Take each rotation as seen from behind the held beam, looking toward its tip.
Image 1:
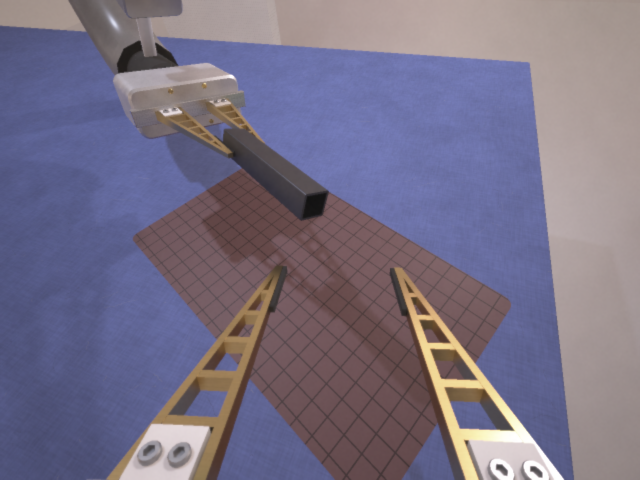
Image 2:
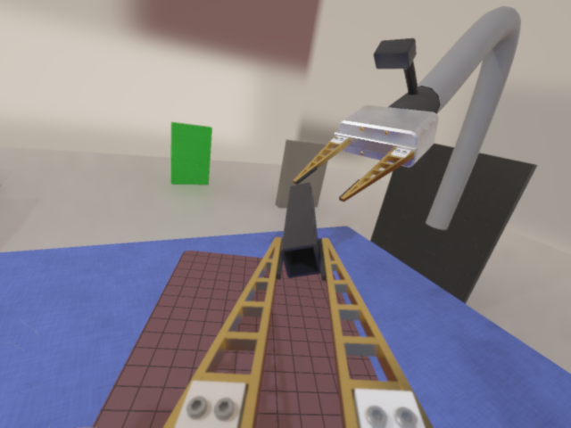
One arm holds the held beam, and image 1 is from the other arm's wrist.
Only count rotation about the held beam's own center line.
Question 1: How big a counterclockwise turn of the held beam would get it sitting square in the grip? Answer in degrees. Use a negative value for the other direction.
-12
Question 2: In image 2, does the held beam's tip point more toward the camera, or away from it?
Away
